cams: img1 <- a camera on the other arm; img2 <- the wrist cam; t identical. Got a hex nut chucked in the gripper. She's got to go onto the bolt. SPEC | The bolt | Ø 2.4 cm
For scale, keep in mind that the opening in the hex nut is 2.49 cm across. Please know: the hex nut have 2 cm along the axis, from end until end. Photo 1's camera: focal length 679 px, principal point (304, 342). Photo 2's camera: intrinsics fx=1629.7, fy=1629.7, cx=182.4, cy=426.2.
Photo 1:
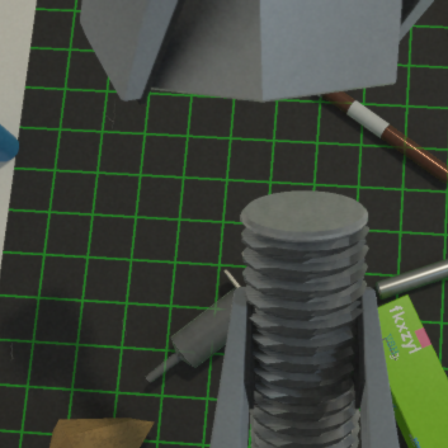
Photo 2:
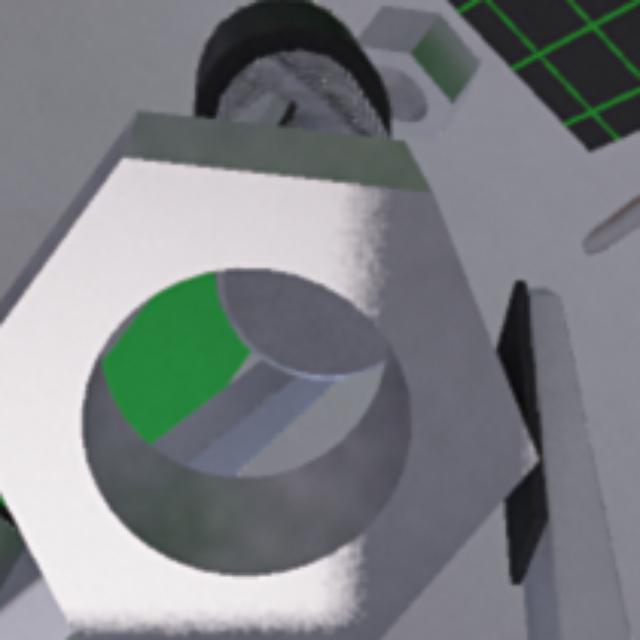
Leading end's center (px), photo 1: (260, 71)
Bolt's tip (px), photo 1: (304, 209)
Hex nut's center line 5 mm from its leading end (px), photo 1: (259, 36)
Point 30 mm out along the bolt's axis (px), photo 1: (304, 28)
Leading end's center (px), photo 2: (243, 345)
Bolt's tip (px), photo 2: (330, 273)
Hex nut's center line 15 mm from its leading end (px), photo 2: (245, 403)
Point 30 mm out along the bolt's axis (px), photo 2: (354, 363)
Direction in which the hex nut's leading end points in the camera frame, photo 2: [0.03, -0.35, 0.94]
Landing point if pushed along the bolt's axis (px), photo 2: (239, 274)
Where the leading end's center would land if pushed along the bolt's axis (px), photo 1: (264, 221)
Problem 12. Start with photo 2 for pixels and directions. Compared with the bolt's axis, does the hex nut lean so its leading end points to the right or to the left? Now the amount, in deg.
0 degrees
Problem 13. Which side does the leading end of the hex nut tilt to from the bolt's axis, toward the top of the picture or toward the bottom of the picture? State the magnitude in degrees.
1 degree up
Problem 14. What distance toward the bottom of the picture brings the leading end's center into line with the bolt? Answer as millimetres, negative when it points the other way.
-0.2
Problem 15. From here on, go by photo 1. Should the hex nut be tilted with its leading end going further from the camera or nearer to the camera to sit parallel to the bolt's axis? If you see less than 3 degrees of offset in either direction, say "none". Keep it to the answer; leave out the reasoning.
none
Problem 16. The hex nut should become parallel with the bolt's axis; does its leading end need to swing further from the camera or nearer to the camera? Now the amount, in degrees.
1 degree nearer
